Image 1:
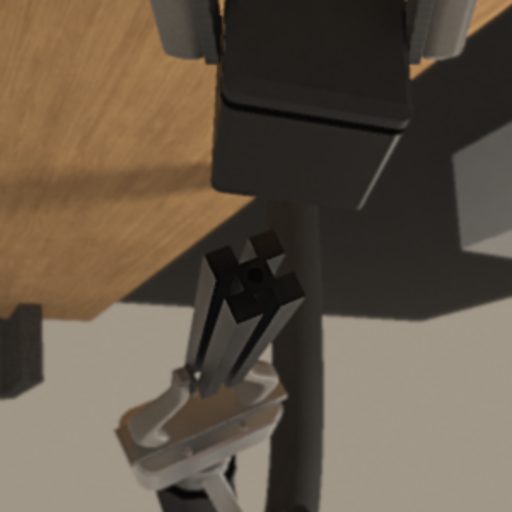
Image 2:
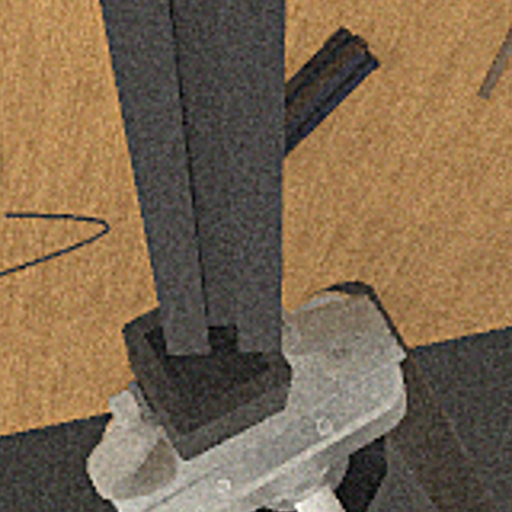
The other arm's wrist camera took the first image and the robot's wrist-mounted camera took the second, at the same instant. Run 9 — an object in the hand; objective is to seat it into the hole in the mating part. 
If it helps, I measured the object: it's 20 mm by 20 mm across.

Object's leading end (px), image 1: (255, 275)
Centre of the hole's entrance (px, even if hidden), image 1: (289, 136)
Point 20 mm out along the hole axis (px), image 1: (272, 196)
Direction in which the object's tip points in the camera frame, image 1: [0.23, -0.18, -0.96]
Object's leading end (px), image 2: (223, 302)
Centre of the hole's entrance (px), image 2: (206, 351)
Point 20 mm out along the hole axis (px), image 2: (206, 320)
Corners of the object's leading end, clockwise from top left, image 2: (168, 257), (276, 252), (281, 351), (168, 355)
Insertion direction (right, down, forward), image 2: [0.04, 0.39, 0.92]
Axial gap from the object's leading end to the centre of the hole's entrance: 46 mm
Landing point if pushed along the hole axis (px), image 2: (221, 377)
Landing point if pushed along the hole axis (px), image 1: (290, 166)
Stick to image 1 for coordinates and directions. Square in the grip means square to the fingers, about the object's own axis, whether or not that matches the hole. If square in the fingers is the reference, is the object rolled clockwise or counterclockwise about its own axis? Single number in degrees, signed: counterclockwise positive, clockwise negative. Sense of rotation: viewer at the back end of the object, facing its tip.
-1
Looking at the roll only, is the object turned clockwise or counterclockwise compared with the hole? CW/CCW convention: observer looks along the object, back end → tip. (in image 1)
Clockwise
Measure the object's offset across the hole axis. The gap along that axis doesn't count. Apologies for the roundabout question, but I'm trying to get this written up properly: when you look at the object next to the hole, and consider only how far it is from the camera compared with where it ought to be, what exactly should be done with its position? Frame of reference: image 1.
Move it farther from the camera
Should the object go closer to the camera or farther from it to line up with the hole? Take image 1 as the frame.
Farther
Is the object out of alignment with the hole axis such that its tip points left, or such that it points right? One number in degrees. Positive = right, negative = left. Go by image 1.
2
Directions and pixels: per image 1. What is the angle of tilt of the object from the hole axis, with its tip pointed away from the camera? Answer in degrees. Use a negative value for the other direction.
-7
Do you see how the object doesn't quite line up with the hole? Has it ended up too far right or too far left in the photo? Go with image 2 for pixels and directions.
It's ended up too far right.
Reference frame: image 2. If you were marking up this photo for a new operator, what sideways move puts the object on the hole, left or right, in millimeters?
Left, 3 mm
